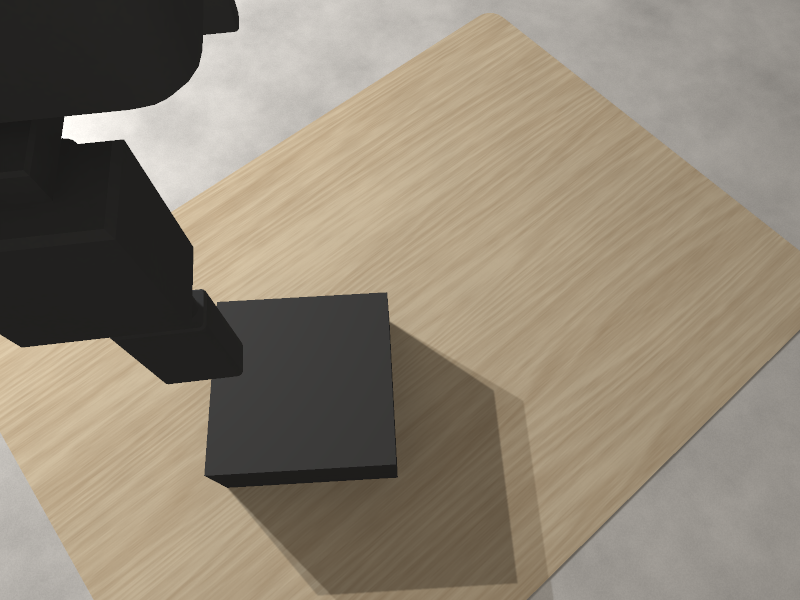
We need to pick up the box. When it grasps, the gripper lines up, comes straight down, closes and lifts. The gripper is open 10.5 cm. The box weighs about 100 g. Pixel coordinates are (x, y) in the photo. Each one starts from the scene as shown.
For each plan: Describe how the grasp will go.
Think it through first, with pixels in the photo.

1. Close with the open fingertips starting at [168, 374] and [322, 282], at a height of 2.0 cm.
Way in: clear.
The fingers overlap it by 2.4 cm from their tips.
They meet a corner or a slope.
That's too steep for friction to hold.
Answer: It slips out as the fingers close.

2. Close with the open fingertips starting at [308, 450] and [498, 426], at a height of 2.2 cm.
Way in: a finger hits the box at [298, 426].
Answer: A finger hits the box on the way in.

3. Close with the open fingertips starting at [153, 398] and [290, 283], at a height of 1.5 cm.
Way in: clear.
The fingers overlap it by 2.9 cm from their tips.
They meet a corner or a slope.
That's too steep for friction to hold.
Answer: It slips out as the fingers close.
